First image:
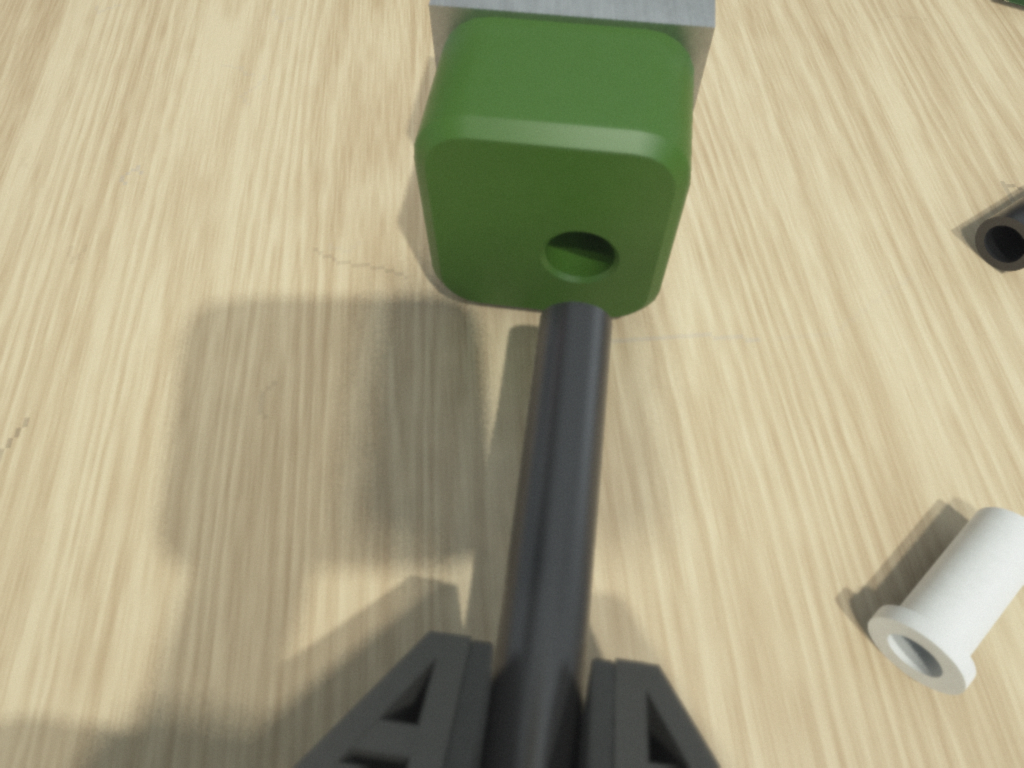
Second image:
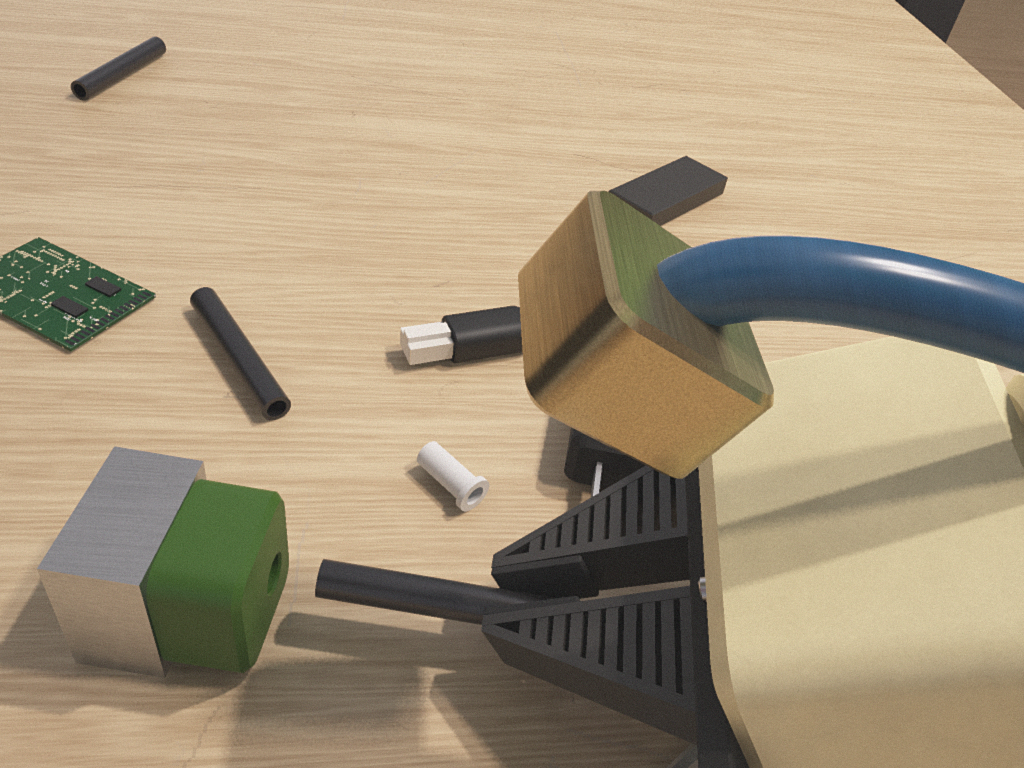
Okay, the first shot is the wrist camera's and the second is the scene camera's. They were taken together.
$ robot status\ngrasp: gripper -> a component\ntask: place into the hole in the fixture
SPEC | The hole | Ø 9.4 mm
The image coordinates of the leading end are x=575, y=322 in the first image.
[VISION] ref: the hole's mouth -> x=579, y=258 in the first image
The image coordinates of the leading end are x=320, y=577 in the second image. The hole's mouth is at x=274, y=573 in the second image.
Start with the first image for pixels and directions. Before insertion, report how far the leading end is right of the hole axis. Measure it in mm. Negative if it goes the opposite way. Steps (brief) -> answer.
Leading end at x=575, y=322, hole at x=579, y=258
Gap along the axis ≈ 10.8 mm
Pushed straight in, it lands at x=584, y=255
Its miss has a component of 4.2 px right
Scale that way ≈ 7.51 px/mm
Offset = 4.2 / 7.51 = 0.6 mm
Answer: +0.6
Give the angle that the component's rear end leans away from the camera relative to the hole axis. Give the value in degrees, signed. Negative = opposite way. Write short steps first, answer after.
If it were straight, the component would be seen about 56° from end-on
It's seen about 57° from end-on
Its rear end leans 57 - 56 = 1° away from the camera, so its leading end points toward the camera
Answer: +1
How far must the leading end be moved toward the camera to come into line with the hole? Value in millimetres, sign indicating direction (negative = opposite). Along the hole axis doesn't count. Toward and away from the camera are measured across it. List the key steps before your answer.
The first image: leading end at x=575, y=322, hole at x=579, y=258
The second image: leading end at x=320, y=577, hole at x=274, y=573
Let g be the gap along the axis, d the offset away from the first image's camera, and s the offset to the right in the first image
s ≈ 0.6 mm
In the first image it looks 8.0 mm out along the axis: 0.77 g + 0.64 d = 8.0
In the second image it looks 10.5 mm out along the axis: 0.97 g + 0.18 d + 0.12 s = 10.5
Solving: g = 10.9 mm, d = -0.6 mm
Answer: -0.6
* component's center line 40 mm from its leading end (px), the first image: x=540, y=658
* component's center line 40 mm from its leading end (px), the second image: x=485, y=605
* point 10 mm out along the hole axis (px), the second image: x=316, y=580
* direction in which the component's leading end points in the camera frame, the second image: [-0.98, -0.17, -0.02]
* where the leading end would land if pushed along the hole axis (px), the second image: x=275, y=570
